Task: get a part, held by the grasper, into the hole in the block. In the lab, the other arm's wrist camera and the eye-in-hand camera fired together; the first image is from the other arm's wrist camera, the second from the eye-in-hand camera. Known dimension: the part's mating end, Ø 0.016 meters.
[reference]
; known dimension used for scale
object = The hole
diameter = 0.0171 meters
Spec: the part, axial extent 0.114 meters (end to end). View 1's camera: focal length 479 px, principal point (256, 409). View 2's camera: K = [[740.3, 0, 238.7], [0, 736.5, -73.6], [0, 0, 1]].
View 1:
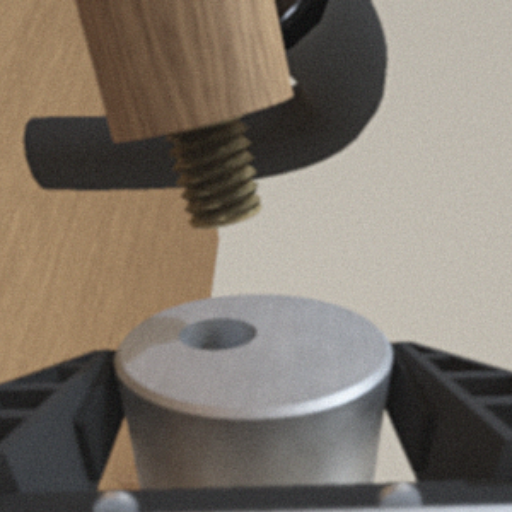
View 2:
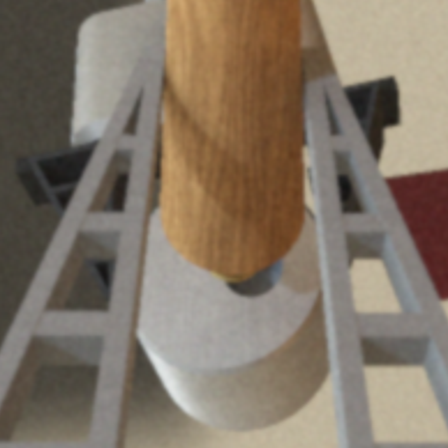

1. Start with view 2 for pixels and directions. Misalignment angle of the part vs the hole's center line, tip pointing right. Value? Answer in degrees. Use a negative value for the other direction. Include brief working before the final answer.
Tip at (232, 253)
50 mm back along its center line: (233, 110)
If it were straight, that would be at (190, 127)
The difference has a component of 46.2 px right
At about 4.81 px/mm, that's 46.2 / 4.81 = 9.6 mm
Its rear end leans asin(9.6 / 50) = 11° that way, so its tip points left
So: -11

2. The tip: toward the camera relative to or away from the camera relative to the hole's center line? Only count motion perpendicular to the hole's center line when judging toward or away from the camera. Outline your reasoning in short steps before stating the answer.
View 2: tip at (232, 253), hole at (252, 266)
View 1: tip at (225, 217), hole at (217, 333)
Let g be the gap along the axis, d the offset away from view 2's camera, and s the offset to the right in view 2
s ≈ -3.8 mm
In view 2 it looks 4.2 mm out along the axis: 0.49 g + 0.87 d + 0.02 s = 4.2
In view 1 it looks 23.6 mm out along the axis: 0.92 g - 0.4 d - 0.03 s = 23.6
Solving: g = 22.2 mm, d = -7.6 mm
So: toward

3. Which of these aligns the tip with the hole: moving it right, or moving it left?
right

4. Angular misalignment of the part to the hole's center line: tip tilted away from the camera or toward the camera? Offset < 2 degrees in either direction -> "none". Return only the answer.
none
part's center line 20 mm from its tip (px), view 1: (199, 104)
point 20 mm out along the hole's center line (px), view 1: (211, 237)
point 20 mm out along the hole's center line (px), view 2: (239, 226)
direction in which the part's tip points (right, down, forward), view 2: [-0.01, 0.84, 0.53]
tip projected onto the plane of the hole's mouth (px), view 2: (247, 297)
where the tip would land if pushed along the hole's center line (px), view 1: (231, 318)
